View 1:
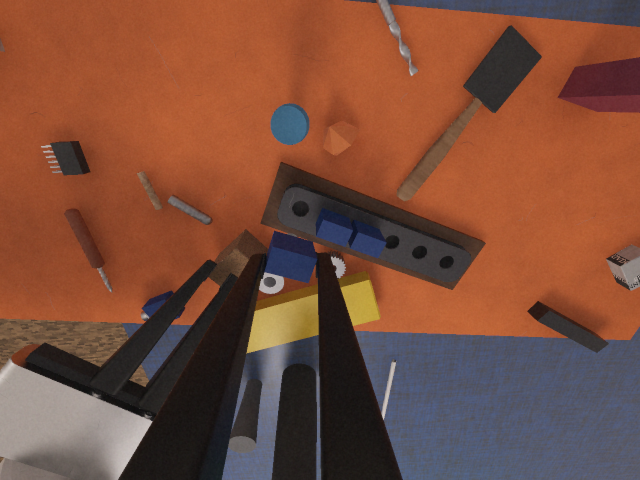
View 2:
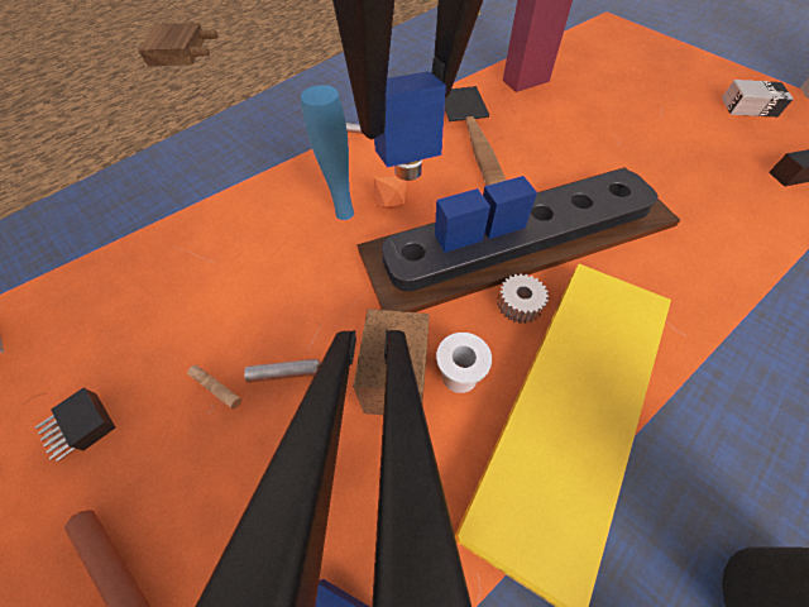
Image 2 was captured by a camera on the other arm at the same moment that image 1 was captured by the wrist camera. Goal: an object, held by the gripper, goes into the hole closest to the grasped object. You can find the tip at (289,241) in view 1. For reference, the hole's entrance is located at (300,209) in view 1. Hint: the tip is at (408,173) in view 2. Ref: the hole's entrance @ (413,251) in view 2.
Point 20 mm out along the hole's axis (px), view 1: (299,218)
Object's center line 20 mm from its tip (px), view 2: (407,121)
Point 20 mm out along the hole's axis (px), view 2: (413,223)
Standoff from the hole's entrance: 51.9 mm
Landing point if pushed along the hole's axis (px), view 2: (410,257)
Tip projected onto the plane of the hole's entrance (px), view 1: (294,211)
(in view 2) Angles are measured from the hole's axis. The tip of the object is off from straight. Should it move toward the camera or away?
away
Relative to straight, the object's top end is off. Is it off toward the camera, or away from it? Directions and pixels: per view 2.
away
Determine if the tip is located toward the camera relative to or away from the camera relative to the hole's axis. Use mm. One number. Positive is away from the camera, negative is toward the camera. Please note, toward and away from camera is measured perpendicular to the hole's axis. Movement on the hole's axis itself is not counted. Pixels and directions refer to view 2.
-4.4
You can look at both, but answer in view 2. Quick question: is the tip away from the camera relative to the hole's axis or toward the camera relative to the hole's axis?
Toward
